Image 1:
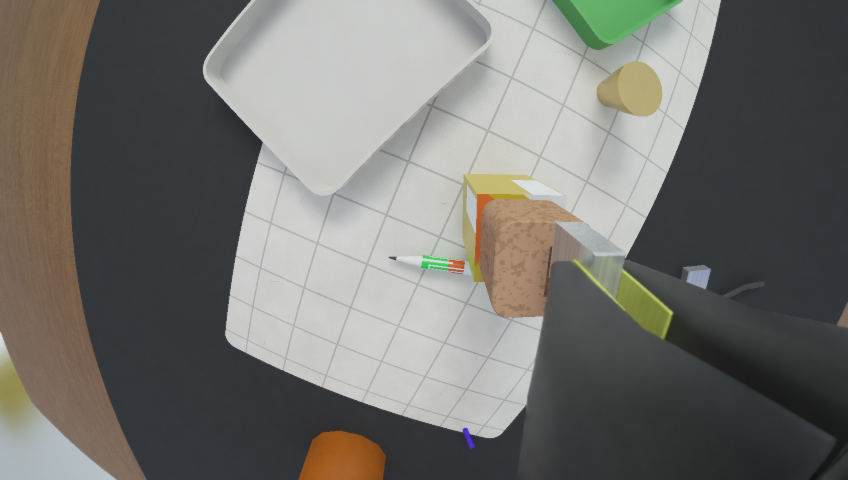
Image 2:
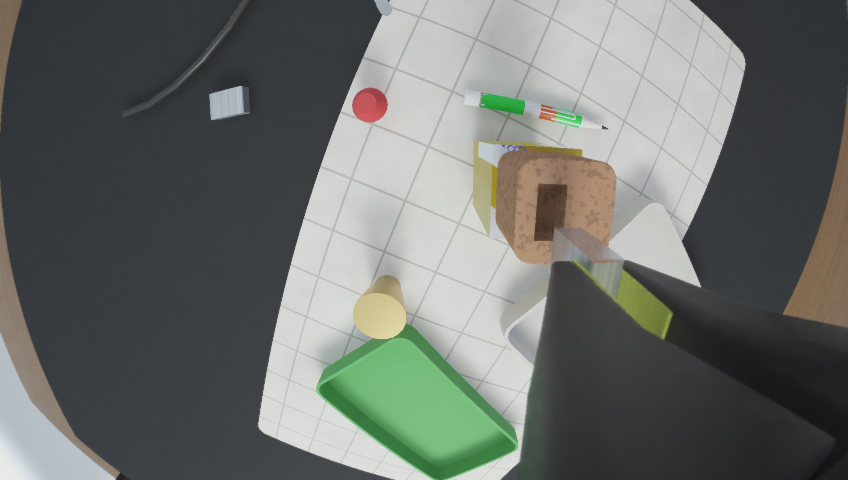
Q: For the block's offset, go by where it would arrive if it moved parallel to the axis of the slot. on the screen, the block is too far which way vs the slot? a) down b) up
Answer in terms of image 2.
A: a

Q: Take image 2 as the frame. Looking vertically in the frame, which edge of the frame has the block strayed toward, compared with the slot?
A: The bottom edge

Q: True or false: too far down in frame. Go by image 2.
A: True

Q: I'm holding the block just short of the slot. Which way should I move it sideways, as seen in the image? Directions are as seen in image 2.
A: Left.
